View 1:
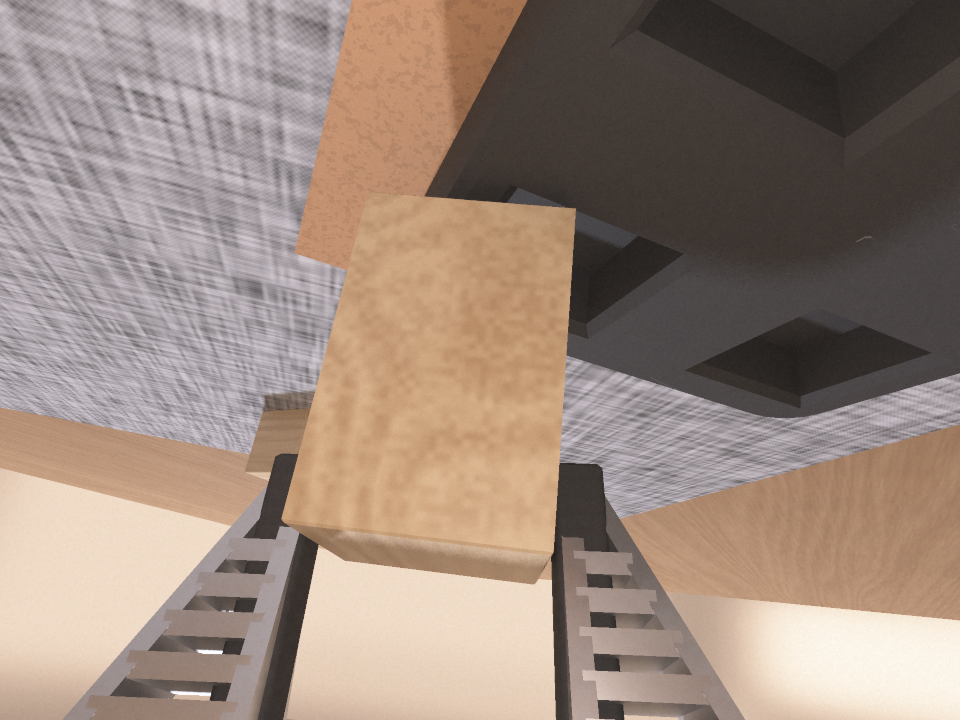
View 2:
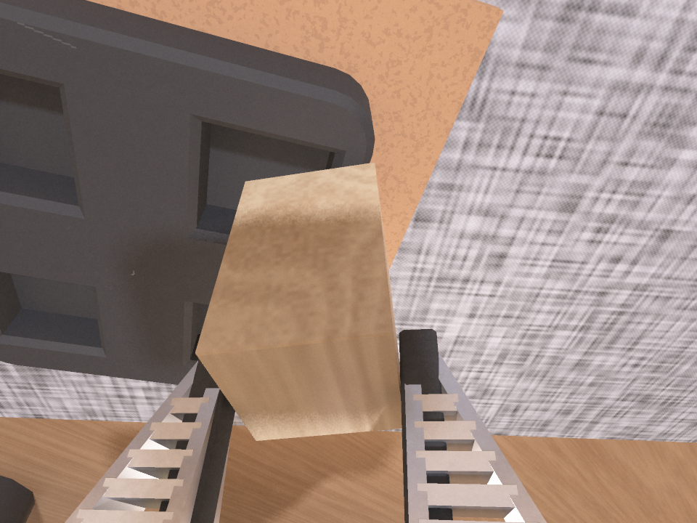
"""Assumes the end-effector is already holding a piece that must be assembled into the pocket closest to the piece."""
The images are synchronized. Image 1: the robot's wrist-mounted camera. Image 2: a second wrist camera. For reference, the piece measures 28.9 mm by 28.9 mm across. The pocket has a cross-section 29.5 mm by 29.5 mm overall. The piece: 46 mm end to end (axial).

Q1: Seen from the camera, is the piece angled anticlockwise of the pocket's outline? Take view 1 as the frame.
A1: Yes

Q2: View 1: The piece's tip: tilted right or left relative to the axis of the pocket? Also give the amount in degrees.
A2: Left, 1°

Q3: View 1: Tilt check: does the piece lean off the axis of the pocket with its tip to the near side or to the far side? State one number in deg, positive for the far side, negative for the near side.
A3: 2

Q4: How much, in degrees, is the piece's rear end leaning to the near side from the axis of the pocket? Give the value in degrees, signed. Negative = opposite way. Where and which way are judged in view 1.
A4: 2

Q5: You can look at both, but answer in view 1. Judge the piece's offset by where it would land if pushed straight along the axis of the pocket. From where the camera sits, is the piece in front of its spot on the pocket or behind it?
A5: in front
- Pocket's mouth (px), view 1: [556, 276]
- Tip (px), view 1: [474, 260]
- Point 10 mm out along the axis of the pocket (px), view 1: [551, 328]
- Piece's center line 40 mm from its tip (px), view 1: [435, 511]
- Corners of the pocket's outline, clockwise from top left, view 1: [517, 197], [684, 263], [585, 332], [448, 287]
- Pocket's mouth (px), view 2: [260, 197]
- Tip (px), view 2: [322, 222]
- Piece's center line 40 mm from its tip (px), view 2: [315, 365]
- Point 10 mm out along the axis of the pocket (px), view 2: [254, 222]
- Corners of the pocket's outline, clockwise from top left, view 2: [199, 125], [335, 156], [308, 254], [194, 233]
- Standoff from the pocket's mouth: 3 mm
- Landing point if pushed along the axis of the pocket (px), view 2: [322, 214]
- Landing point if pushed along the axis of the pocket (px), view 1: [477, 243]
